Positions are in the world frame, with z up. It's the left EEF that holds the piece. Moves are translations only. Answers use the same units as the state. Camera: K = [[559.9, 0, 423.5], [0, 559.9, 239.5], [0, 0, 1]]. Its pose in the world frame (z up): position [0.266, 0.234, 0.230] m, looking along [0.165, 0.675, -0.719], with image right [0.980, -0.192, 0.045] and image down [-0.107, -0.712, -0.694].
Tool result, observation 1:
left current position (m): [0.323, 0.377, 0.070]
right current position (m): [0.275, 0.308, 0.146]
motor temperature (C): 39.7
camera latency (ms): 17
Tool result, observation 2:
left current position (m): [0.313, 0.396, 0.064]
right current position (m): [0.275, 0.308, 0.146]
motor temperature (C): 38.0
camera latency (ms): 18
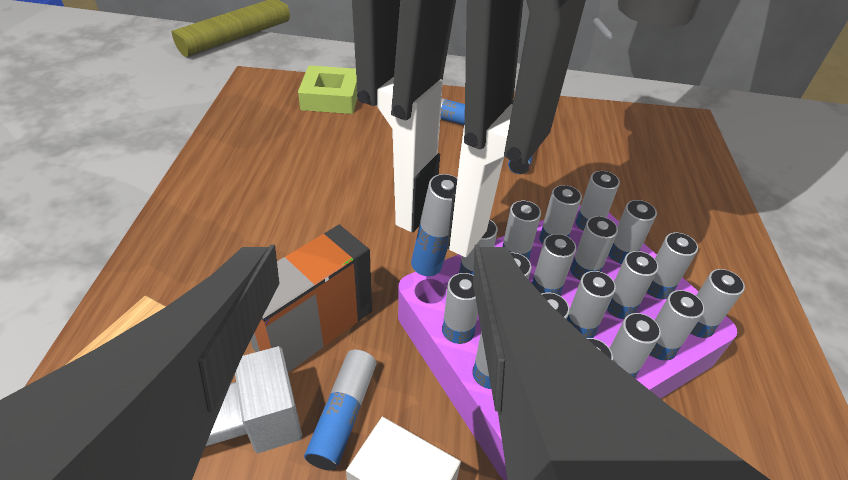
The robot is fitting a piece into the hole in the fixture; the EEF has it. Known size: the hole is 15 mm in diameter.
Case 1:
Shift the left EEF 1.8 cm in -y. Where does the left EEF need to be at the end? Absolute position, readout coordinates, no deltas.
[0.313, 0.378, 0.064]
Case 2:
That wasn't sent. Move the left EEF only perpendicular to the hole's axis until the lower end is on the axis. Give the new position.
[0.315, 0.393, 0.064]
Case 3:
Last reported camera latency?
18 ms
